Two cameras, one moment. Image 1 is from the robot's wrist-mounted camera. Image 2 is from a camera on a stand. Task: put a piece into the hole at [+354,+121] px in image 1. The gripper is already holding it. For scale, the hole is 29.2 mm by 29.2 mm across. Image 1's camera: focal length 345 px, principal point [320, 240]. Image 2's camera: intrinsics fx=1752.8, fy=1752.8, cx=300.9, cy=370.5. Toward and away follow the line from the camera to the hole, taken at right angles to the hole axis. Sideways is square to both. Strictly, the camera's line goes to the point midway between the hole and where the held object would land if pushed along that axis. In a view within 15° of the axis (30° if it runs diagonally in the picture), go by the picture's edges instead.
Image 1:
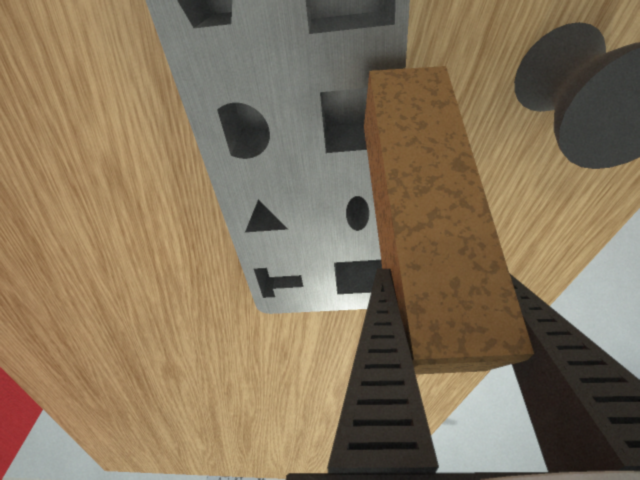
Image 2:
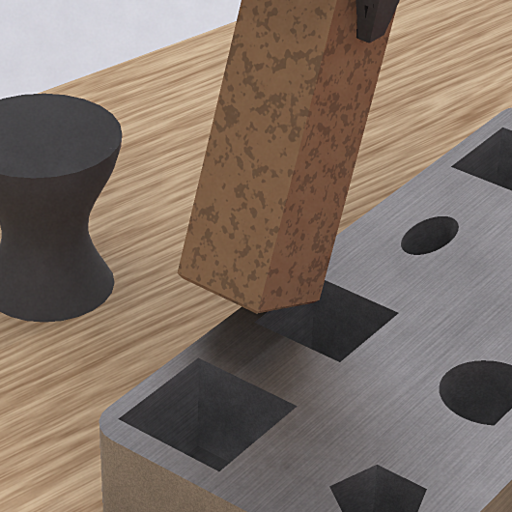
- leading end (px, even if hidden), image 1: [400, 97]
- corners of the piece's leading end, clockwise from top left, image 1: [371, 71], [441, 66], [425, 119], [366, 123]
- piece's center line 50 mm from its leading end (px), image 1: [421, 197]
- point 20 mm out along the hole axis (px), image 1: [357, 141]
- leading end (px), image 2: [247, 290]
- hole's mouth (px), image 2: [327, 317]
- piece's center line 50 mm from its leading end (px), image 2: [290, 118]
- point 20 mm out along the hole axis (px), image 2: [330, 258]
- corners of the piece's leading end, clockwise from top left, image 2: [182, 278], [240, 269], [312, 303], [256, 313]
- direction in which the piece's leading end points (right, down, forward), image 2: [-0.24, 0.91, 0.33]
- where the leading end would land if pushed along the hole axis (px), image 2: [247, 311]
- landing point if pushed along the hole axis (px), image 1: [398, 91]
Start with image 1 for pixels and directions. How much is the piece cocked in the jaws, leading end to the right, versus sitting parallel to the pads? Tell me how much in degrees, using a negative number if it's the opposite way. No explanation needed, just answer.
-2
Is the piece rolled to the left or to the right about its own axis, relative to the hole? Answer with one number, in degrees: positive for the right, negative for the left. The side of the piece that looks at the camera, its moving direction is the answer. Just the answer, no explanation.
3
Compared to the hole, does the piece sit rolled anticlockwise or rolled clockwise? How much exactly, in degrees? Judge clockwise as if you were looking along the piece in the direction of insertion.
clockwise, 3°
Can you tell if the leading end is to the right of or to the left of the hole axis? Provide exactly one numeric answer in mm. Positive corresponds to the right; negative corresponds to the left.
21.7
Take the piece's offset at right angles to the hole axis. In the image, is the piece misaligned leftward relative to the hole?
No
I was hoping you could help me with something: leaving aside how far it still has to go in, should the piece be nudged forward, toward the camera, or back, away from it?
back
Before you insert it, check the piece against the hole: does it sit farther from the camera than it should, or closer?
Closer
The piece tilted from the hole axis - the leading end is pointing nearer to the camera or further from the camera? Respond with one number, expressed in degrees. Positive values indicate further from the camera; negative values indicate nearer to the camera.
-21
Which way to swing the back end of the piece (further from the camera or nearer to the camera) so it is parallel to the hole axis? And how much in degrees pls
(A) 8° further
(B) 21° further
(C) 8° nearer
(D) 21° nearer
D
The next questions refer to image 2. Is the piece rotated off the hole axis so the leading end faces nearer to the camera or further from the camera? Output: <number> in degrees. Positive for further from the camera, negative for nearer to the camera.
-18
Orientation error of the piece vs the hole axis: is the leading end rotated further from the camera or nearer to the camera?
nearer
